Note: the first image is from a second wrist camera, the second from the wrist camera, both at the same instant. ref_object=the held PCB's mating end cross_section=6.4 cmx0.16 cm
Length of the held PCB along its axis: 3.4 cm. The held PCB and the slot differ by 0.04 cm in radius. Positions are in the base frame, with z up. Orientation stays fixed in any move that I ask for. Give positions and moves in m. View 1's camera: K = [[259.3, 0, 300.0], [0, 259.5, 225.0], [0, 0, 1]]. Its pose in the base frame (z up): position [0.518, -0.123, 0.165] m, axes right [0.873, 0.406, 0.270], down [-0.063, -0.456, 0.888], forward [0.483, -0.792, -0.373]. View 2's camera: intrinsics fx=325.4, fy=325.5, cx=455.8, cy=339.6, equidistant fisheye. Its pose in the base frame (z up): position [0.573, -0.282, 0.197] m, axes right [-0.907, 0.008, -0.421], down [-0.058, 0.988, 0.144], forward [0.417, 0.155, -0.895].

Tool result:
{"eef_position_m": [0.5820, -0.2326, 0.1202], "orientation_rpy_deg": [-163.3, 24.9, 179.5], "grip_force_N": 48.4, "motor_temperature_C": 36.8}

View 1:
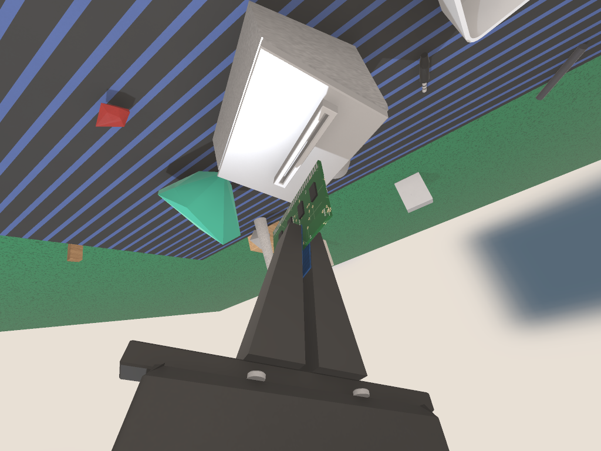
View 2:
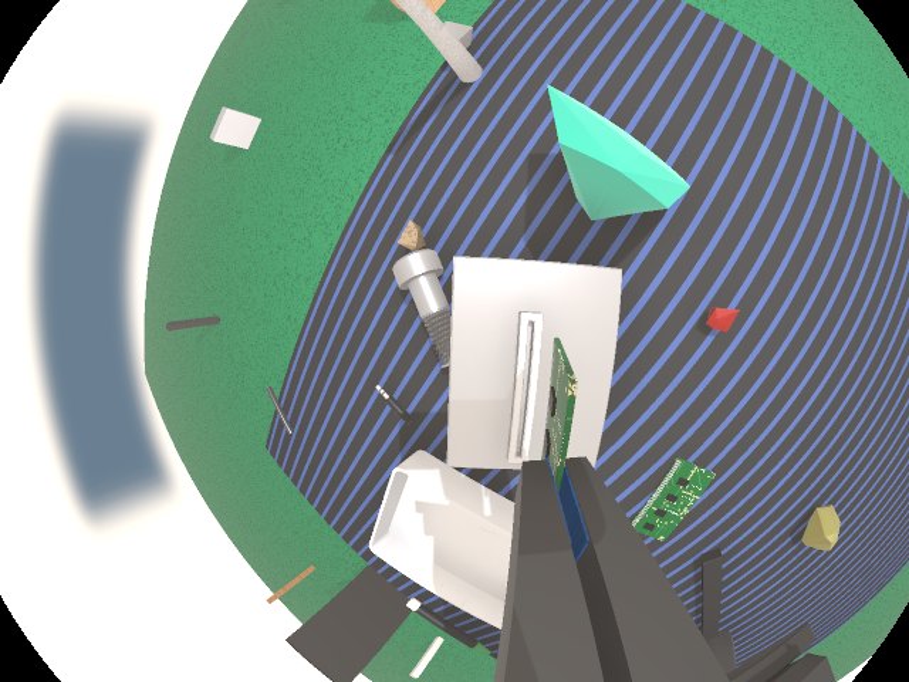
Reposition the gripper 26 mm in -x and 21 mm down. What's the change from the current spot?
[-0.0260, 0.0000, -0.0210]
